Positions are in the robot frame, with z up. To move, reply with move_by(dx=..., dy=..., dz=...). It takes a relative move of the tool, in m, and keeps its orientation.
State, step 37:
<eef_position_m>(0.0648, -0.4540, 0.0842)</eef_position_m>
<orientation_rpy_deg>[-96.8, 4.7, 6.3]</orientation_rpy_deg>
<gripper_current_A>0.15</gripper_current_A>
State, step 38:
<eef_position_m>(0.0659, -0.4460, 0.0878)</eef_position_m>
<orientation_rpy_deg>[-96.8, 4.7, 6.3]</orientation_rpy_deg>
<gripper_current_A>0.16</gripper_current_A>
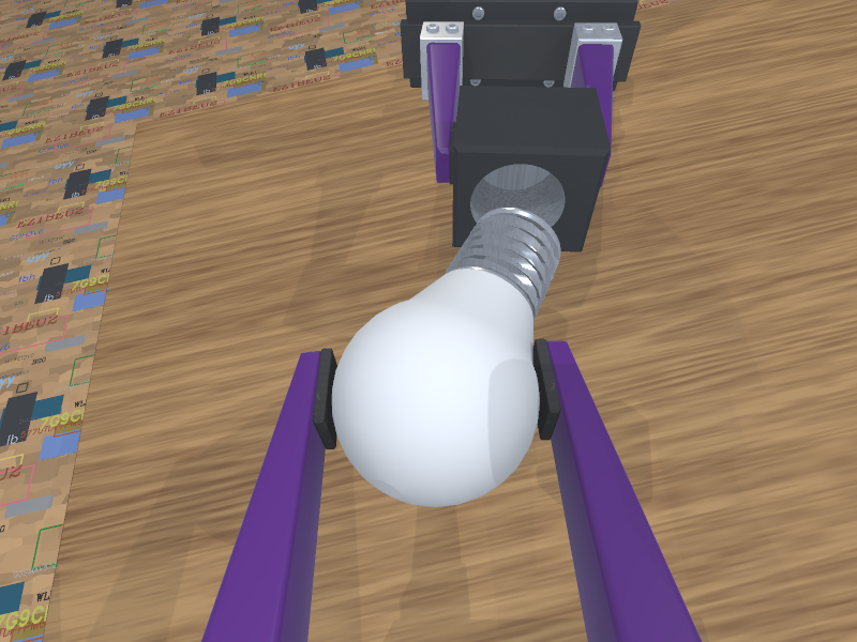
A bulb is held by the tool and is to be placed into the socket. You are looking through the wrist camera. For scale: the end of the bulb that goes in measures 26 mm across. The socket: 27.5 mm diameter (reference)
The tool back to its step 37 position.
move_by(dx=-0.0011, dy=-0.0080, dz=-0.0036)
